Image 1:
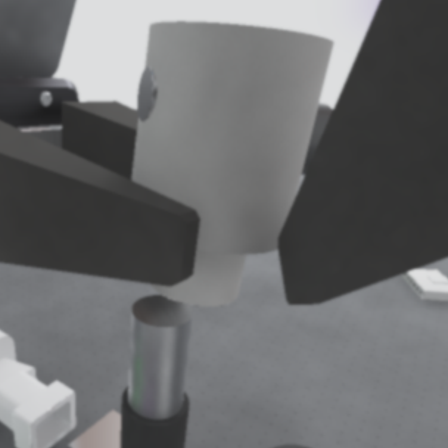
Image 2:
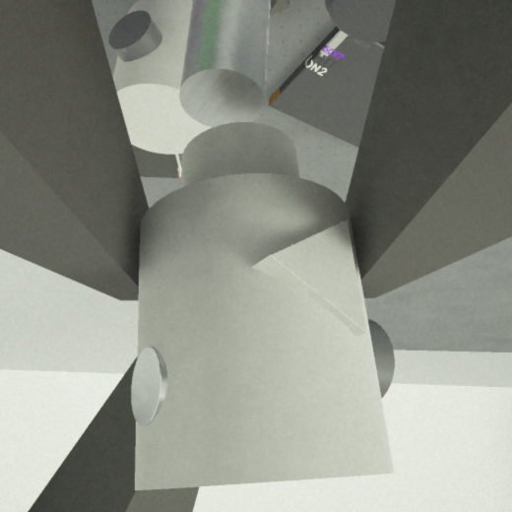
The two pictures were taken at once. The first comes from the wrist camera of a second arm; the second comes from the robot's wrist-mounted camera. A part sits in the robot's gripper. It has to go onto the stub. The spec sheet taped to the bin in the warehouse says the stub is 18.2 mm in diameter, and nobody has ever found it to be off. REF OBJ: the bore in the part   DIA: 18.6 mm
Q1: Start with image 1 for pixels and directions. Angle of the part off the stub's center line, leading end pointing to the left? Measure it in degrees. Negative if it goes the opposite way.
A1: 4

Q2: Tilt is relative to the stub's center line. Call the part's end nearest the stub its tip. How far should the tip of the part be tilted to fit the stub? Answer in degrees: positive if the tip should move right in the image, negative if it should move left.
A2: +4°

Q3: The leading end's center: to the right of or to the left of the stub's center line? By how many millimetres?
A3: 8 mm right

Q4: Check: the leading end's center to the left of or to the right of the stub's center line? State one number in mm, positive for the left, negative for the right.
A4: -8

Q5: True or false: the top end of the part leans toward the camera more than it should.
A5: False

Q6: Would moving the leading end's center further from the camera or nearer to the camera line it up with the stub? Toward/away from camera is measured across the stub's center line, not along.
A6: further
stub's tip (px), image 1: (161, 310)
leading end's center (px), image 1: (193, 287)
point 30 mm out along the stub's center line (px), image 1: (168, 215)
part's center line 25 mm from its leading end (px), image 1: (208, 201)
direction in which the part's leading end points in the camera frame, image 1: [-0.10, 0.92, 0.38]
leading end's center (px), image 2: (239, 159)
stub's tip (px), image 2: (222, 101)
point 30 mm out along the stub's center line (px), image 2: (209, 226)
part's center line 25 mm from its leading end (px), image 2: (247, 263)
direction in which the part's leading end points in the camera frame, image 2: [-0.06, -0.92, 0.40]
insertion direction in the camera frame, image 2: [0.07, -0.92, 0.39]
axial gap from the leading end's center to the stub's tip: 9 mm
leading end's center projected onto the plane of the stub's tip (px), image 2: (241, 124)
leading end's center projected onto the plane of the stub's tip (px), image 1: (190, 314)
